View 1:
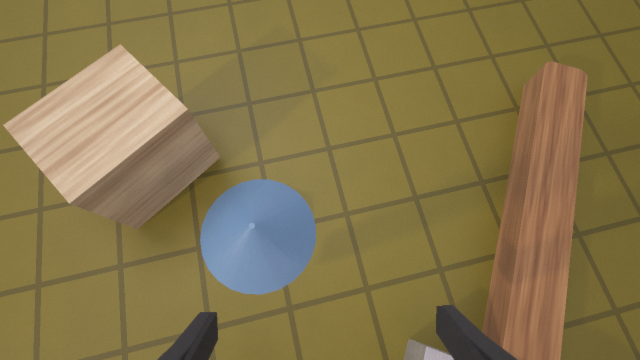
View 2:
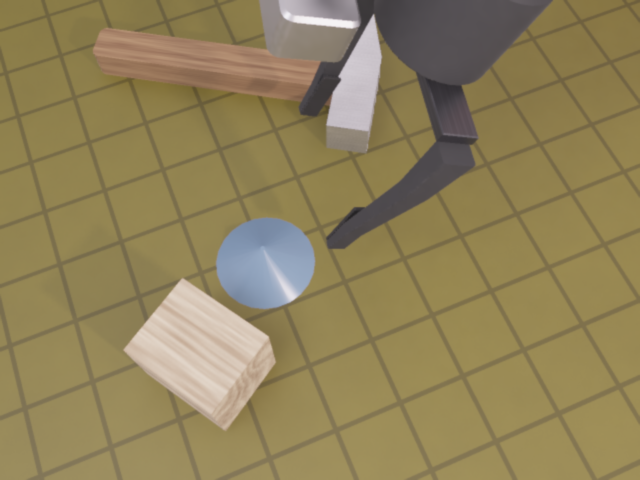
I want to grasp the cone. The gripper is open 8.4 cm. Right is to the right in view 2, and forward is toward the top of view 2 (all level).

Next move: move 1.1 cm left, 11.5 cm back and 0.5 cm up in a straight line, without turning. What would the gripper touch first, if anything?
Nothing
